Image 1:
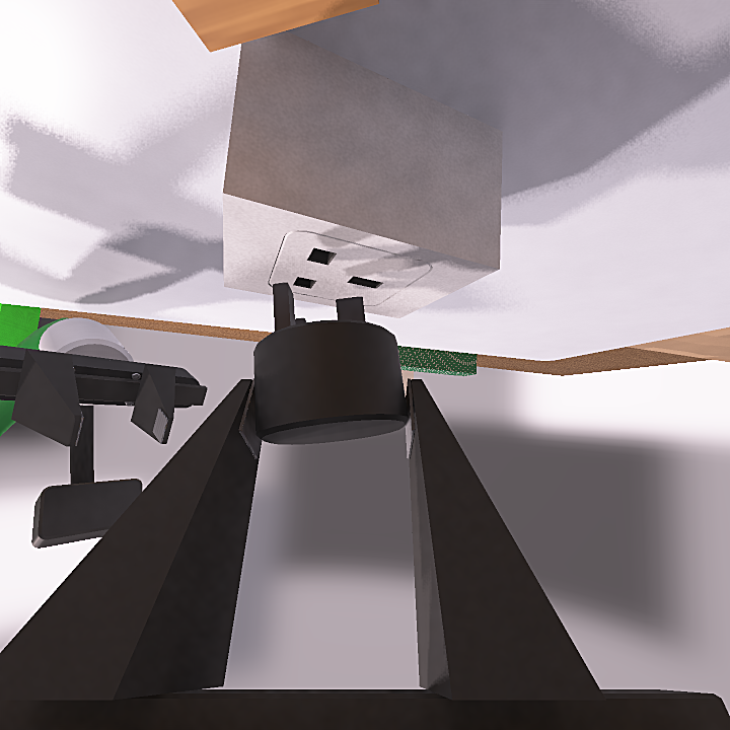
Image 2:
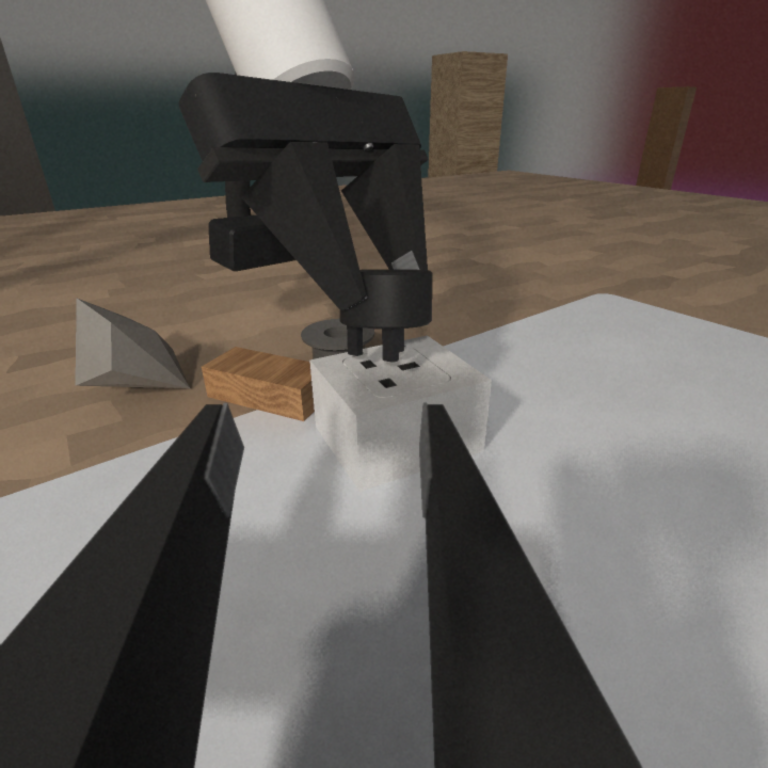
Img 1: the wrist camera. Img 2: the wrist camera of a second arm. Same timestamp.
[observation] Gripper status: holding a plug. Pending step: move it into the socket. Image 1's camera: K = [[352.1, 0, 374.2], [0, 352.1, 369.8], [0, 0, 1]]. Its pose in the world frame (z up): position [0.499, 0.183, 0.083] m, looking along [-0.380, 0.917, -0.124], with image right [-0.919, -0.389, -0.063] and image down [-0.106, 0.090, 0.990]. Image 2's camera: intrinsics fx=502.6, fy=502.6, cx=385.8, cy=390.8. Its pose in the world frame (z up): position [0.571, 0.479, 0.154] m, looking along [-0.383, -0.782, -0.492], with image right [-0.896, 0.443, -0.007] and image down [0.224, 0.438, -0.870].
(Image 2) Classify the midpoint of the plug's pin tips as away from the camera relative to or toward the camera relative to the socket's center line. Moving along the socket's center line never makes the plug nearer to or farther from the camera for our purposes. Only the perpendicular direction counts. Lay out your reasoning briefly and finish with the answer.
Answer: Image 2: leading end at (385, 354), socket at (395, 369)
Image 1: leading end at (324, 302), socket at (342, 277)
Let g be the gap along the axis, d the offset away from image 2's camera, and s the offset to the right in image 2
s ≈ -4.5 mm
In image 2 it looks 6.9 mm out along the axis: 0.89 g + 0.45 d = 6.9
In image 1 it looks 7.8 mm out along the axis: 0.93 g - 0.27 d + 0.25 s = 7.8
Solving: g = 8.9 mm, d = -2.3 mm
Answer: Toward
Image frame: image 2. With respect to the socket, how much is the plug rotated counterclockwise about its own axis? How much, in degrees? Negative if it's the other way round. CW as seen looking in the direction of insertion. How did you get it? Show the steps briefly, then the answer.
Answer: Across its leading end, its midline runs from (364, 351) to (409, 358)
Matched to the socket, that would run from (373, 349) to (399, 360)
So it's rolled about 23° counterclockwise
Answer: 23
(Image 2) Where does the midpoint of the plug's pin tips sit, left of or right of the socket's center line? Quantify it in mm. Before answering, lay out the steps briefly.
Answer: Leading end at (385, 354), socket at (395, 369)
Gap along the axis ≈ 8.9 mm
Pushed straight in, it lands at (385, 371)
Its miss has a component of 9.2 px left
Scale that way ≈ 2.05 px/mm
Offset = 9.2 / 2.05 = 4.5 mm
Answer: Left, 4.5 mm
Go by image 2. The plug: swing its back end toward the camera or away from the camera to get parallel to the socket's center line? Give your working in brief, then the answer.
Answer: If it were straight, the plug would be seen about 65° from end-on
It's seen about 79° from end-on
Its back end leans 79 - 65 = 14° away from the camera, so its leading end points toward the camera
Answer: Toward
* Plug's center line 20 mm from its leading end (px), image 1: (330, 366)
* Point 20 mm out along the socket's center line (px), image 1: (337, 341)
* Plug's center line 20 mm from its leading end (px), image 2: (385, 312)
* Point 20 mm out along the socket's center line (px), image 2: (395, 331)
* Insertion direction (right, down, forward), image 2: [0.01, 0.87, 0.49]
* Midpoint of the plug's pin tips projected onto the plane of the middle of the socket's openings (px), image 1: (326, 274)
